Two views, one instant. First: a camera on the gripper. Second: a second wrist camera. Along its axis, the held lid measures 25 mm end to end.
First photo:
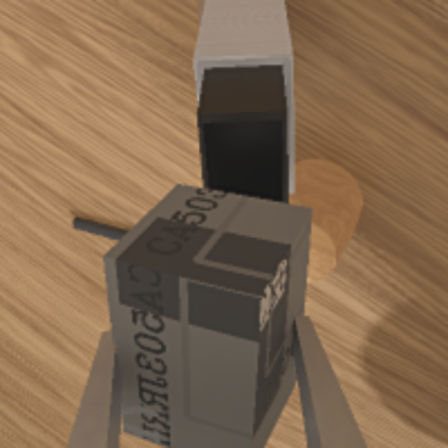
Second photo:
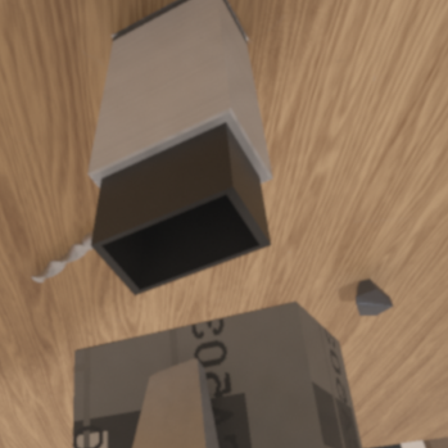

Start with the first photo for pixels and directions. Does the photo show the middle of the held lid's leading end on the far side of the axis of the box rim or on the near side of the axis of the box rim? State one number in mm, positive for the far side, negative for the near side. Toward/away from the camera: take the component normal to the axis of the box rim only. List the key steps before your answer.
The first photo: leading end at [241, 289], box rim at [245, 183]
The second photo: leading end at [208, 344], box rim at [180, 245]
Let g be the gap along the axis, d the offset away from the first photo's camera, and s the offset to the right in the first photo
s ≈ 0.2 mm
In the first photo it looks 19.9 mm out along the axis: 0.55 g + 0.83 d = 19.9
In the second photo it looks 17.6 mm out along the axis: 0.7 g - 0.3 d - 0.64 s = 17.6
Solving: g = 27.7 mm, d = 5.6 mm
=> 5.6
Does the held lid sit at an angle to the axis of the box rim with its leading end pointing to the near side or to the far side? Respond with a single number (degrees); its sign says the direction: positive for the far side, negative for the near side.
5
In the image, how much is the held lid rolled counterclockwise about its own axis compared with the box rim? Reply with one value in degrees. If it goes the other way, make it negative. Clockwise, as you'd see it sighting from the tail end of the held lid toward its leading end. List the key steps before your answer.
Across its leading end, its midline runs from [182, 274] to [305, 303]
Matched to the box rim, that would run from [182, 275] to [305, 302]
So it's rolled about 1° clockwise
=> -1
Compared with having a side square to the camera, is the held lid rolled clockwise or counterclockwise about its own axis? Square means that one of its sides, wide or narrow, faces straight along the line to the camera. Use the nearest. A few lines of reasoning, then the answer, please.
Across its leading end, its midline runs from [182, 274] to [305, 303]
Square to the camera, that would run from [186, 254] to [297, 323]
So it's rolled about 25° counterclockwise
=> Counterclockwise
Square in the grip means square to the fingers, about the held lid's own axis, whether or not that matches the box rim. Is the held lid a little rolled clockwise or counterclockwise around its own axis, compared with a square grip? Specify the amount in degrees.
Clockwise, 3°
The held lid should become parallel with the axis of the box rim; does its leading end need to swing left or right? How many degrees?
Left, 20°
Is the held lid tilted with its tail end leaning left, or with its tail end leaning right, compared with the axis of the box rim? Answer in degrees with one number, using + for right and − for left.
-20
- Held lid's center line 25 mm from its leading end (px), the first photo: [182, 375]
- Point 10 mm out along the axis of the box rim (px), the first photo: [244, 210]
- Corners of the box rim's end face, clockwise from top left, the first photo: [196, 114], [287, 110], [288, 244], [207, 246]
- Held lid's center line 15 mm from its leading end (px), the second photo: [217, 435]
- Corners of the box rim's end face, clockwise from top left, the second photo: [90, 245], [233, 186], [271, 245], [134, 295]
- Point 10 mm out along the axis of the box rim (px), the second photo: [180, 280]
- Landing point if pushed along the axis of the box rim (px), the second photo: [203, 237]
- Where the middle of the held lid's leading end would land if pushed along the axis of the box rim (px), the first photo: [245, 204]
